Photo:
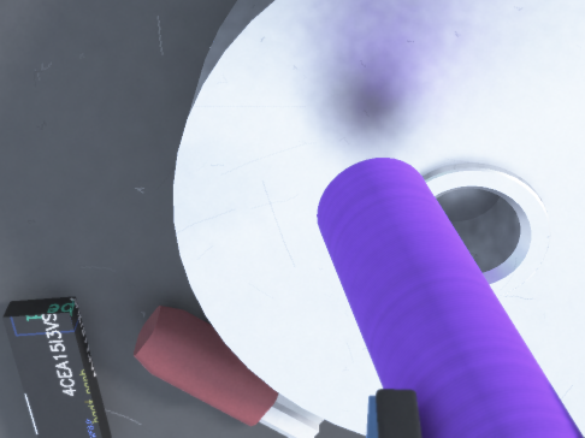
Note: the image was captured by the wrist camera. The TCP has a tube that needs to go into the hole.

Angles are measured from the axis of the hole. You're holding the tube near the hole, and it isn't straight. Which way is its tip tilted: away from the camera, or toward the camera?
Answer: toward
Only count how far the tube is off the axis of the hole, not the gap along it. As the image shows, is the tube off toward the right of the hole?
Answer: No
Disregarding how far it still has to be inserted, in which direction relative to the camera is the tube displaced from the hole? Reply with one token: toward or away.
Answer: toward
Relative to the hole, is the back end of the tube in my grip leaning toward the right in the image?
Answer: Yes
